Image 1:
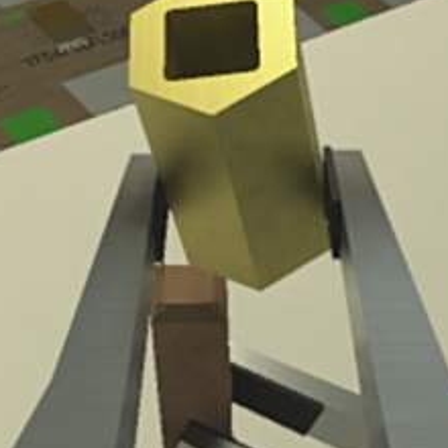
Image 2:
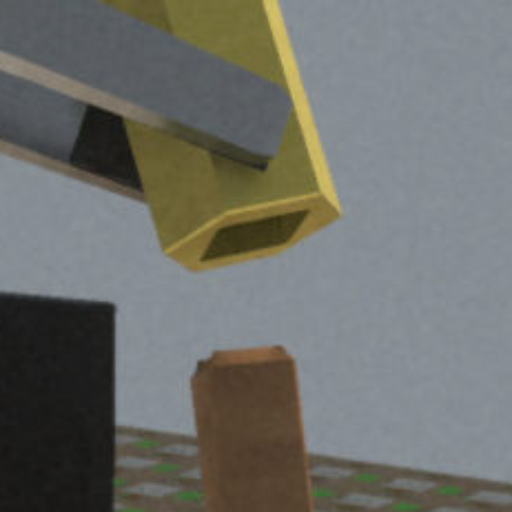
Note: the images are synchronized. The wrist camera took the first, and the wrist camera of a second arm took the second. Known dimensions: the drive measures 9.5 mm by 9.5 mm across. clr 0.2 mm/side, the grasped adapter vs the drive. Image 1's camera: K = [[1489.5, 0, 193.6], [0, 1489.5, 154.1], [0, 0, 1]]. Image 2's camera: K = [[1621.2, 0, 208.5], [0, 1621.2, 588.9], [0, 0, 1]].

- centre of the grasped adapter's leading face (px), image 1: (258, 223)
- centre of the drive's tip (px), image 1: (188, 284)
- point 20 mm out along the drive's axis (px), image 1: (181, 172)
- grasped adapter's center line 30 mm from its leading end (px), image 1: (217, 62)
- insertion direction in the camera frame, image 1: [0.04, 0.70, 0.71]
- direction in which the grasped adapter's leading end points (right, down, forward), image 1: [0.18, 0.59, 0.79]
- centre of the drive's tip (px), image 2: (239, 353)
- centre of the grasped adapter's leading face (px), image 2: (254, 236)
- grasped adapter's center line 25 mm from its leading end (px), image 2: (185, 7)
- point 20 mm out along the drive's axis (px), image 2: (217, 166)
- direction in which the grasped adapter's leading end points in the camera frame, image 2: [0.28, 0.96, -0.09]
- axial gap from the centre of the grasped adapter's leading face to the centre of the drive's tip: 10 mm
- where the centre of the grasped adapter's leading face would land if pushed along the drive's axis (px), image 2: (266, 338)
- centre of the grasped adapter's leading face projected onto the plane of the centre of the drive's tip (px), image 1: (258, 280)

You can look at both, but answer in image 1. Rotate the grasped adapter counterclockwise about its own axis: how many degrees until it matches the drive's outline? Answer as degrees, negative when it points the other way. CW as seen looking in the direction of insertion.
0

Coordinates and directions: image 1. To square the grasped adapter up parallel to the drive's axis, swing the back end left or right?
right

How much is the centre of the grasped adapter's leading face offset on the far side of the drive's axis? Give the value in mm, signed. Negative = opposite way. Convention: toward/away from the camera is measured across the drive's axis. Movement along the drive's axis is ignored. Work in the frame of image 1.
0

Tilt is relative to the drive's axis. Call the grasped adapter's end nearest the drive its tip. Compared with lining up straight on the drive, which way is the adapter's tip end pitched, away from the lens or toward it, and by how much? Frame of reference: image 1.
Away from the lens, 8°

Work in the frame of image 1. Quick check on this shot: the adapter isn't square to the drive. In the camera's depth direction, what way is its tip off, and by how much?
Away from the camera, 8°

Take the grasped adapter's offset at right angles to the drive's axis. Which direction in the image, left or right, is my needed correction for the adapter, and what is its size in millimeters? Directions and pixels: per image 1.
Left, 9 mm

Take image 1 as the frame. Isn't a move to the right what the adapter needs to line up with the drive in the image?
No
